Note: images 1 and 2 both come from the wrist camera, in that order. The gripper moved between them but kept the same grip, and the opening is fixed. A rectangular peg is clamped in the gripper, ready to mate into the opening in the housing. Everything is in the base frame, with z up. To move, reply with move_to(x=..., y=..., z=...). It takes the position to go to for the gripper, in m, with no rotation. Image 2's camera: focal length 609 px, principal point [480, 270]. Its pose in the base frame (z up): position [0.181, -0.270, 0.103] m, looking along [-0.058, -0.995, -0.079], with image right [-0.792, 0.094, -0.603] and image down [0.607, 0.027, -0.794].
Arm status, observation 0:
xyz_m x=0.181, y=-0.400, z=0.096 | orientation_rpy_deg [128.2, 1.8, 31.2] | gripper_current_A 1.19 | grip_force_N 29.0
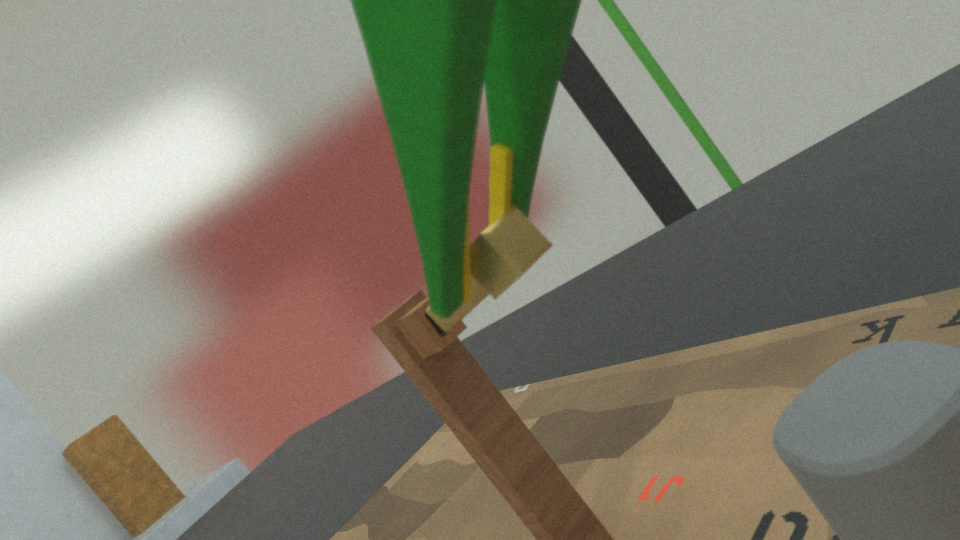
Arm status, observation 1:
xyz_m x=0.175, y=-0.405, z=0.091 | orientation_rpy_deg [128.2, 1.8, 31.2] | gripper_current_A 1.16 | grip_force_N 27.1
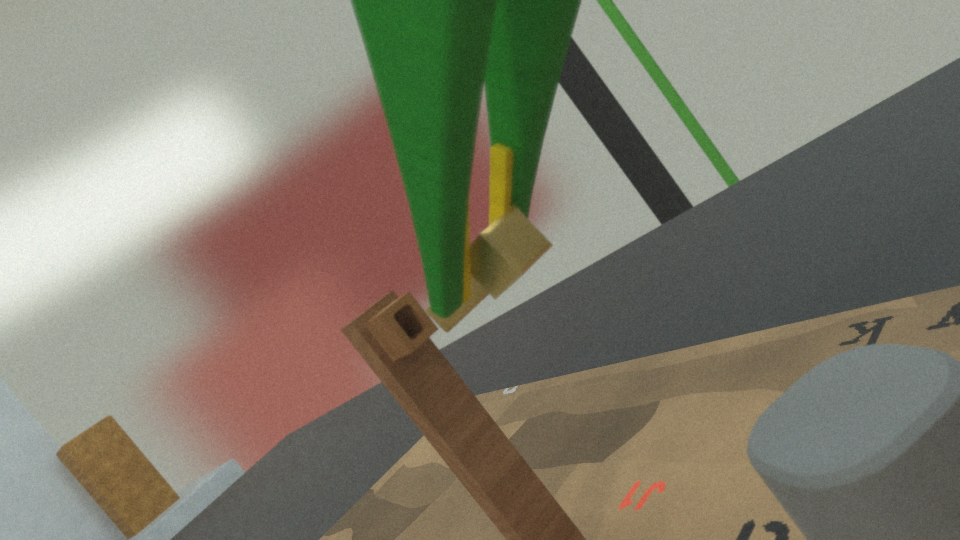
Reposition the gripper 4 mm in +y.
move_to(x=0.175, y=-0.401, z=0.091)
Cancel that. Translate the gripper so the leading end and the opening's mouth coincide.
move_to(x=0.183, y=-0.415, z=0.094)
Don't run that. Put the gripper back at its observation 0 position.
move_to(x=0.181, y=-0.400, z=0.096)
